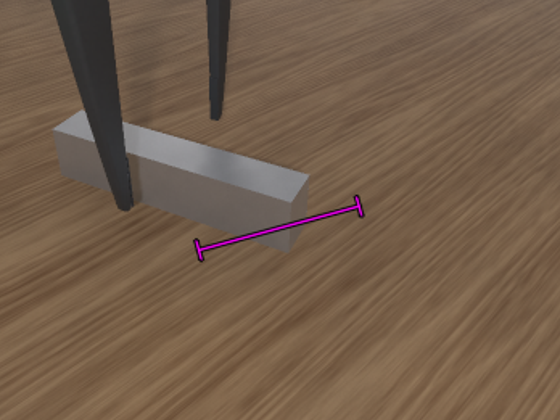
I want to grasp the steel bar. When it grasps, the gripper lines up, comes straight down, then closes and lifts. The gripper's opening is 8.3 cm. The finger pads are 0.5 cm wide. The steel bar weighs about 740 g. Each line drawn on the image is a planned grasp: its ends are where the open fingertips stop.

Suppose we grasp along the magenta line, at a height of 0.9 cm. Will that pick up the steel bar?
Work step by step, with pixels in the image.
Open fingertips: (198, 250) and (358, 206)
Way in: clear.
The fingers overlap it by 2.1 cm from their tips.
They meet a corner or a slope.
That's too steep for friction to hold.
Answer: No
